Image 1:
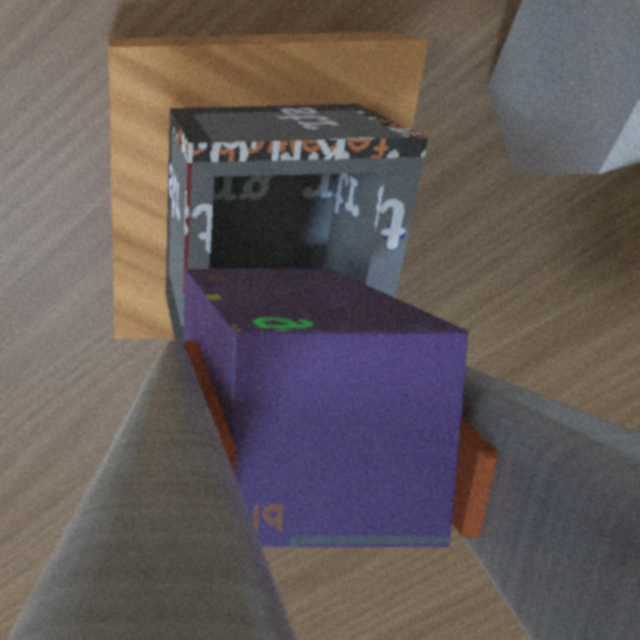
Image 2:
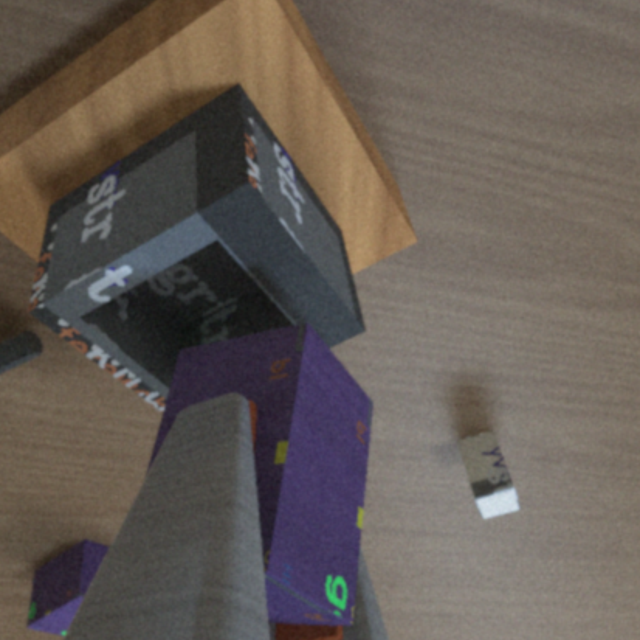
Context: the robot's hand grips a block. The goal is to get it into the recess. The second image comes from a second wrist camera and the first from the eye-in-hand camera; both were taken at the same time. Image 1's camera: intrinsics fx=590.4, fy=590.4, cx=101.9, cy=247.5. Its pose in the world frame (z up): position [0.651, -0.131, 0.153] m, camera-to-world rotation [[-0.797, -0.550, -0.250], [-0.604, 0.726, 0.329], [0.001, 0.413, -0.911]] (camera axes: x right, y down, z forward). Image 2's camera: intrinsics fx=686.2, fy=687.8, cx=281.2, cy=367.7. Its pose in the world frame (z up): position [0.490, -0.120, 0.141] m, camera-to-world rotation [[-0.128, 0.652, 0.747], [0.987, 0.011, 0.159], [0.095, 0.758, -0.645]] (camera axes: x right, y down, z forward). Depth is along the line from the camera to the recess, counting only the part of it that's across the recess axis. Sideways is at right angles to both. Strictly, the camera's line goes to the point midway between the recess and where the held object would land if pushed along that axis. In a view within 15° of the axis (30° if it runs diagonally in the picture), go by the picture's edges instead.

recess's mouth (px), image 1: [290, 252]
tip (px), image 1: [255, 339]
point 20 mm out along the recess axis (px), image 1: [324, 301]
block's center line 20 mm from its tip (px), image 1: [287, 376]
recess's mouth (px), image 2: [197, 329]
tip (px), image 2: [279, 375]
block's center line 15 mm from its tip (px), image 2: [266, 445]
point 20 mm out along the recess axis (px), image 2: [199, 408]
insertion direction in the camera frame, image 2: [-0.10, -0.76, 0.64]
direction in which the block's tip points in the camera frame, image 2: [0.15, -0.84, 0.52]
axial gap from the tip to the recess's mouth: 12.5 mm
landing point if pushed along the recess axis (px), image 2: [273, 328]
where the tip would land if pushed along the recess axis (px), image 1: [241, 306]

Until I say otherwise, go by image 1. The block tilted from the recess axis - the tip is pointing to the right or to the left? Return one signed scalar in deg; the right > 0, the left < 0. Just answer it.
-8

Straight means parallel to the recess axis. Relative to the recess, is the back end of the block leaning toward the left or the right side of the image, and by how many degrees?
Toward the right side, 8 degrees

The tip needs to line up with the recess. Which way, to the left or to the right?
right

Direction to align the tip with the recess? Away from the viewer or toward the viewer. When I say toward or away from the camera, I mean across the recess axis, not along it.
toward

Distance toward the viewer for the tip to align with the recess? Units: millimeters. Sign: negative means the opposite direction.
+6.3

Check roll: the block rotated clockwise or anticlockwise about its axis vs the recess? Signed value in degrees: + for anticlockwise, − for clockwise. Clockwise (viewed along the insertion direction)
-1

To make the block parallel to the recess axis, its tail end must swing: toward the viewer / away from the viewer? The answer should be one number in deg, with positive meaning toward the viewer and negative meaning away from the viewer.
-14

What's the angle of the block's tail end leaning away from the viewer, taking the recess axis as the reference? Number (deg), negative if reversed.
-14

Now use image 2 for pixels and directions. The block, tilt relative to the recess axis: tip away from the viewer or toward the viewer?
toward

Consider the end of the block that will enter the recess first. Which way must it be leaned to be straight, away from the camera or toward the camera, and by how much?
Away from the camera, 9°
